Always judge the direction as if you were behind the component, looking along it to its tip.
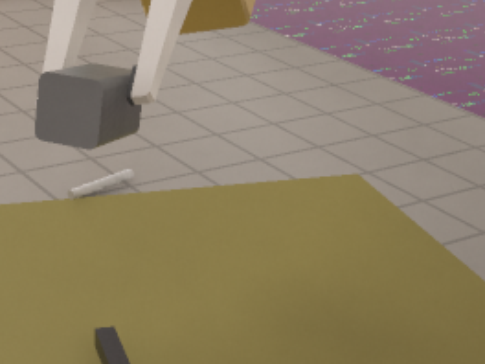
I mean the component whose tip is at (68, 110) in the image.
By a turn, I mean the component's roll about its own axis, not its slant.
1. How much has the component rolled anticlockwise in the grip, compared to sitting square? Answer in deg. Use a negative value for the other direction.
15
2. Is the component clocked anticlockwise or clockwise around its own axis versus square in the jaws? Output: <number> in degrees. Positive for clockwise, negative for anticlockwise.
-15
